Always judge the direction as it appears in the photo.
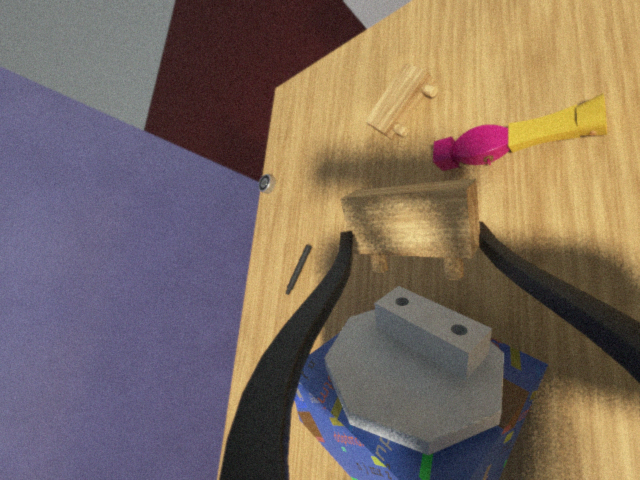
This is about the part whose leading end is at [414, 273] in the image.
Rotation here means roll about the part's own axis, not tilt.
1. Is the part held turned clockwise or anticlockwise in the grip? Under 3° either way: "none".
clockwise
